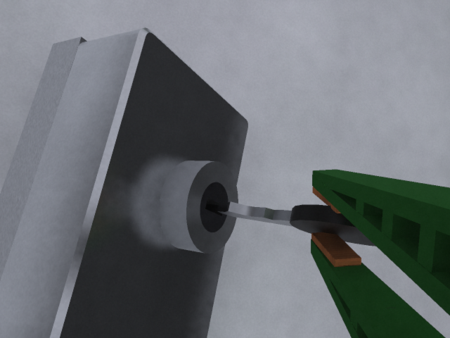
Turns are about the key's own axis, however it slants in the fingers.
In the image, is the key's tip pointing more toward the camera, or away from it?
away
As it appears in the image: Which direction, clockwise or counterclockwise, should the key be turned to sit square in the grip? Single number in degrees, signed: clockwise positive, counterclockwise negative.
-31
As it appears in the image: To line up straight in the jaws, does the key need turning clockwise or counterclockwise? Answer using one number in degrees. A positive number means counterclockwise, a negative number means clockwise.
31
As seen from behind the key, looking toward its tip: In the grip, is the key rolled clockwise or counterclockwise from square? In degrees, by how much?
31° clockwise
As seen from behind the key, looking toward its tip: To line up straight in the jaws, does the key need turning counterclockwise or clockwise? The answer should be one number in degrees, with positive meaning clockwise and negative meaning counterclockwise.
-31
